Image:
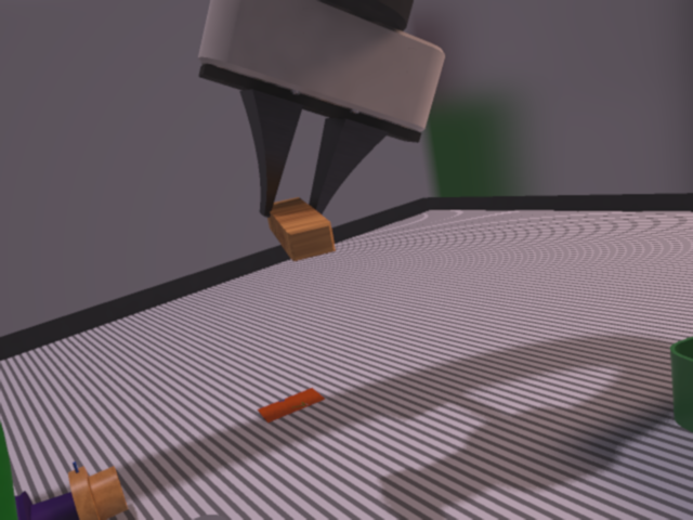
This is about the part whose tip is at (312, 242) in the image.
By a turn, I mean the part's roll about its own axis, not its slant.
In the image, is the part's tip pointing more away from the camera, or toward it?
Toward
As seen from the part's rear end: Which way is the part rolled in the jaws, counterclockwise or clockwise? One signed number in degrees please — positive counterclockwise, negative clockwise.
-27
